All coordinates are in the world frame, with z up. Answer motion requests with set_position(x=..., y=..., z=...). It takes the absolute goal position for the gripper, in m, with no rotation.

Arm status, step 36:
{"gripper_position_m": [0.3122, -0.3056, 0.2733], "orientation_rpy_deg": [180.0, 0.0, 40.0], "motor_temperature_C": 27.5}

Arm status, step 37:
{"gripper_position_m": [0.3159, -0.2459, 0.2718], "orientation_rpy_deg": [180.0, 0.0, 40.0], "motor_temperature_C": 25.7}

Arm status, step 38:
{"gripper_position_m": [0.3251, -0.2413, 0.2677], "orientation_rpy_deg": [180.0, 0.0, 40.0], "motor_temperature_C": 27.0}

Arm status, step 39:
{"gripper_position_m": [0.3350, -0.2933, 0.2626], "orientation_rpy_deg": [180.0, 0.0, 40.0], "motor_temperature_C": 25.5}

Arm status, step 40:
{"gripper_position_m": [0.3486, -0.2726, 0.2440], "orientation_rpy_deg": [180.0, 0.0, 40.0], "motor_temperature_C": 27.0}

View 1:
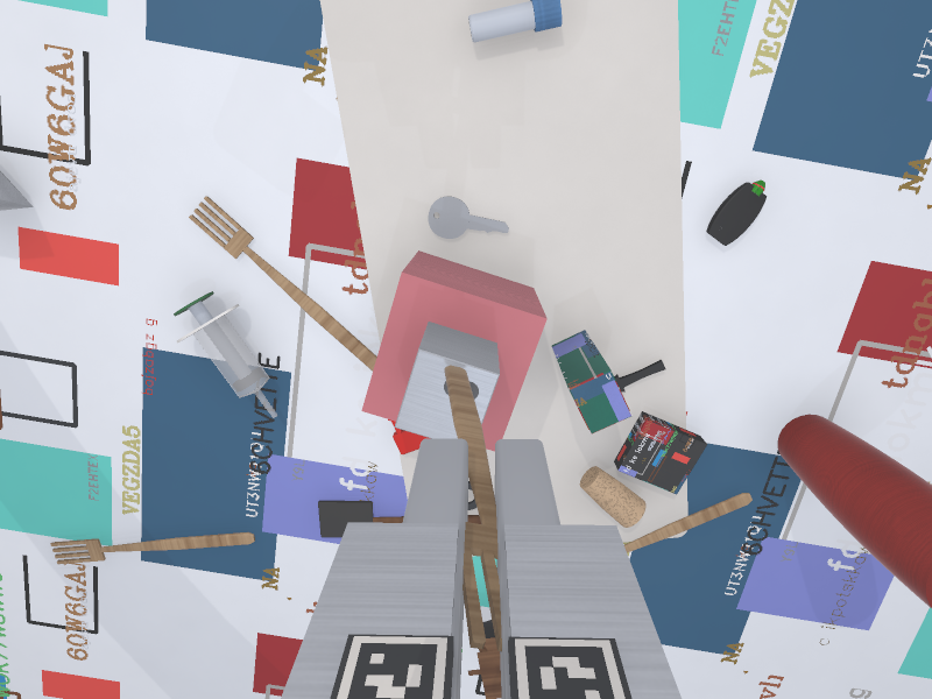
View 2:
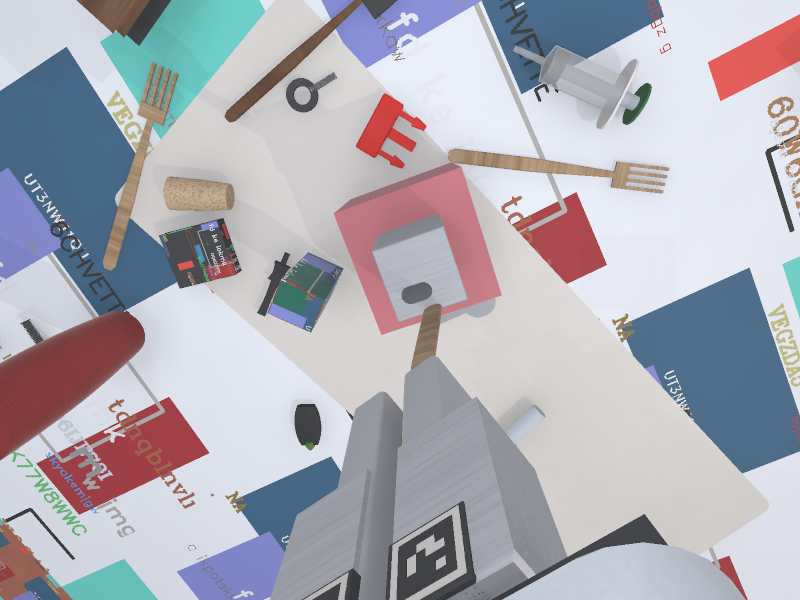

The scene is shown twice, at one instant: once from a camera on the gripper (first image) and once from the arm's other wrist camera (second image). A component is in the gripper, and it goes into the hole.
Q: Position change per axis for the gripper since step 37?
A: [0.0327, -0.0267, -0.0278]

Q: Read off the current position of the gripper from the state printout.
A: [0.3486, -0.2726, 0.2440]

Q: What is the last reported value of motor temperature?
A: 27.0 C
